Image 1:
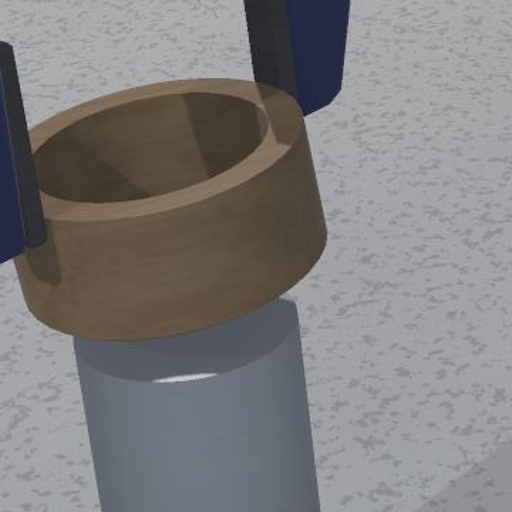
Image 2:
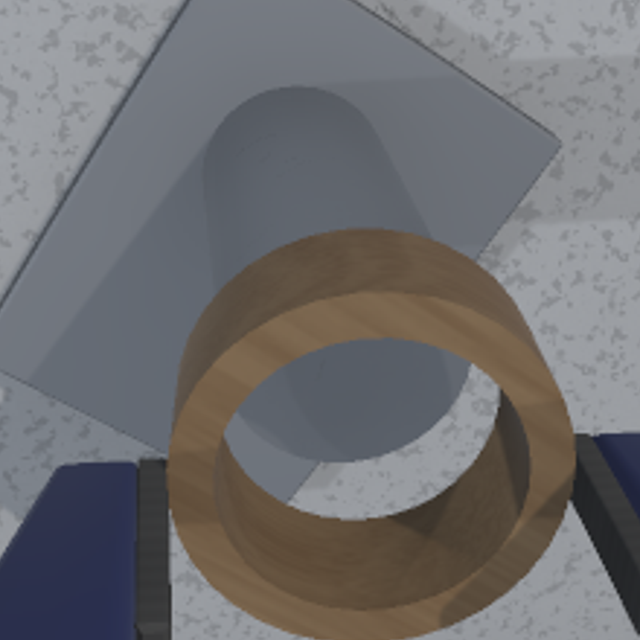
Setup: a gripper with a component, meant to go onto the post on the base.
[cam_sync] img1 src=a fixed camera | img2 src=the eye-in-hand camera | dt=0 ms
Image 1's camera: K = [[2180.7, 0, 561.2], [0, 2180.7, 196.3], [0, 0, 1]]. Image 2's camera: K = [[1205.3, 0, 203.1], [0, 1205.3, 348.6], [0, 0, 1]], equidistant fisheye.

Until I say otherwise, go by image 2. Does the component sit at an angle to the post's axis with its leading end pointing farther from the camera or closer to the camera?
Farther
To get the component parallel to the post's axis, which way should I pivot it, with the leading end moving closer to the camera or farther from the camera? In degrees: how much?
4 degrees closer
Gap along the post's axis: 8.0 mm
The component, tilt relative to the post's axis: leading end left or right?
Right
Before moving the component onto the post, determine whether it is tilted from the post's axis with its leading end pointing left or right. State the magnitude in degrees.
3 degrees right
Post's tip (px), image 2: (349, 356)
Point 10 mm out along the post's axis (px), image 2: (365, 409)
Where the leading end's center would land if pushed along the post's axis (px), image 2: (347, 358)
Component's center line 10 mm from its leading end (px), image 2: (369, 456)
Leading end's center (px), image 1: (177, 261)
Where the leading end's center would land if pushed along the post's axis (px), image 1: (186, 325)
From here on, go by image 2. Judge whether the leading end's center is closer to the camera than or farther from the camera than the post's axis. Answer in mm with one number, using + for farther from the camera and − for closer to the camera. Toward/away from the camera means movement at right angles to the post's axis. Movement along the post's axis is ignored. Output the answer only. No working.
0.1
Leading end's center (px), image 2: (359, 400)
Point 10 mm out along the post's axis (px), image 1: (174, 244)
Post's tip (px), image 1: (186, 324)
